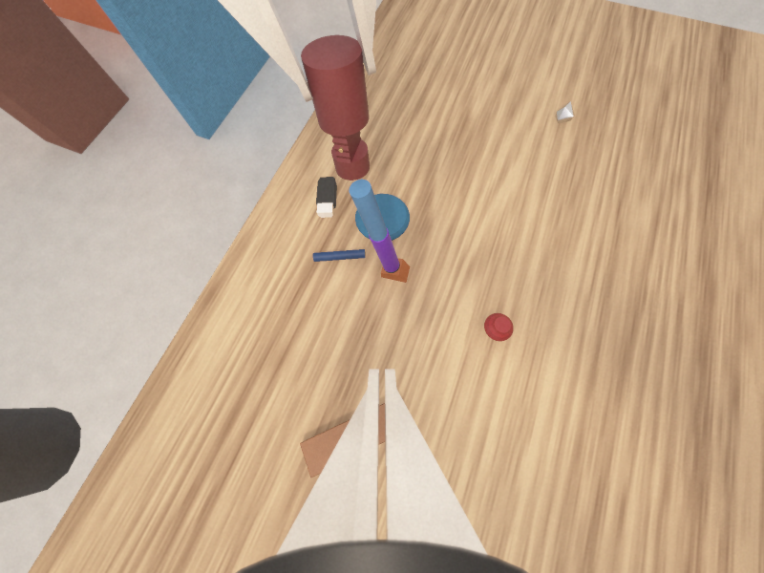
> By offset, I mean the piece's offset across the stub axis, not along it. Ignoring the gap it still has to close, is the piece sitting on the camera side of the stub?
No
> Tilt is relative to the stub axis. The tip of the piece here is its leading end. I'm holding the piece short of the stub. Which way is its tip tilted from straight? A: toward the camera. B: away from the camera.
A
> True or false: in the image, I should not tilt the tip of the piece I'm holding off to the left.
True
